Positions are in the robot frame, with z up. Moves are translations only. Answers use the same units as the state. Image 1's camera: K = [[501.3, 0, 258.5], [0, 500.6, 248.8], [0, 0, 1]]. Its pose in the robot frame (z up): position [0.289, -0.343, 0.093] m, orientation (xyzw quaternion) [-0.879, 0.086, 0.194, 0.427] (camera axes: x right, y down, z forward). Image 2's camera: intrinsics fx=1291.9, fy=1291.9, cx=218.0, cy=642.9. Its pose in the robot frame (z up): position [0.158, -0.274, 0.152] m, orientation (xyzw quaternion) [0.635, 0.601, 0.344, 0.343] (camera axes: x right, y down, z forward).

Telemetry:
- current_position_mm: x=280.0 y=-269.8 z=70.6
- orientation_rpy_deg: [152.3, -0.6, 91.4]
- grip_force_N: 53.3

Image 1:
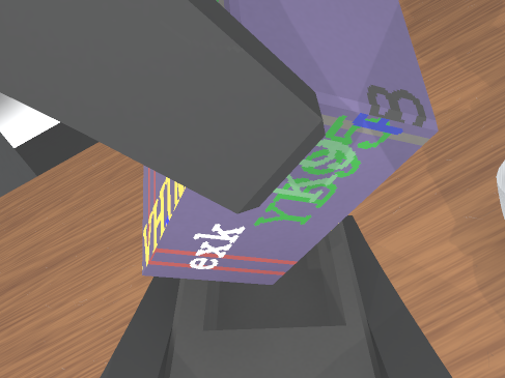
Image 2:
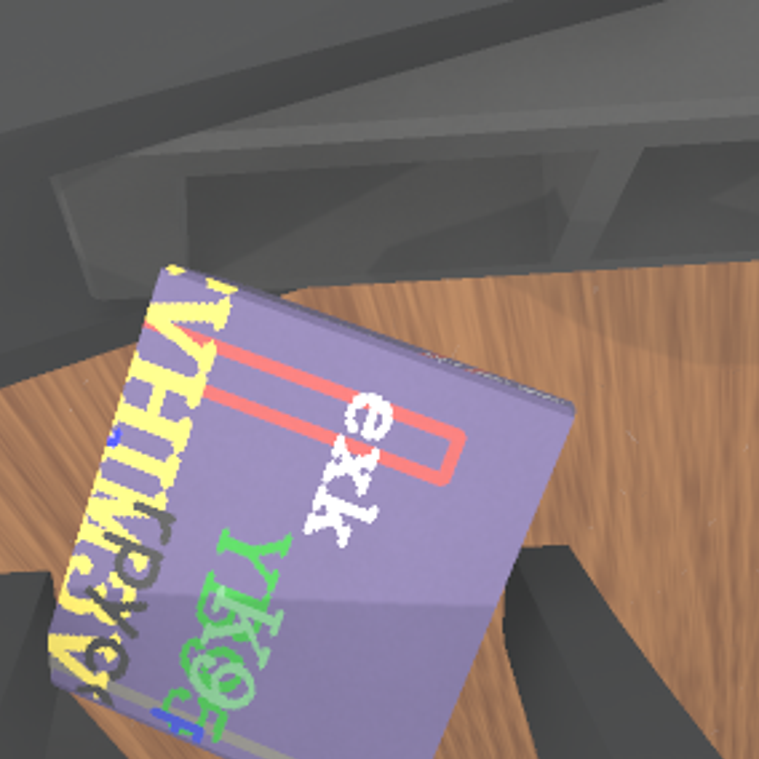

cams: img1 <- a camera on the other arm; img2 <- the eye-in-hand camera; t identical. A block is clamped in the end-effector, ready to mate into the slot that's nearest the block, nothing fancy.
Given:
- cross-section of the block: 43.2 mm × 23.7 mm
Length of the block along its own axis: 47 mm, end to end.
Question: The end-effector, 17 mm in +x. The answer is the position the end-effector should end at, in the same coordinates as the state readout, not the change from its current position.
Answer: x=297.0 y=-269.8 z=70.6

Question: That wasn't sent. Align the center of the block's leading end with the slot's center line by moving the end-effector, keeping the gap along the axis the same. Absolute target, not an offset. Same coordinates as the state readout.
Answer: x=291.5 y=-268.2 z=65.9
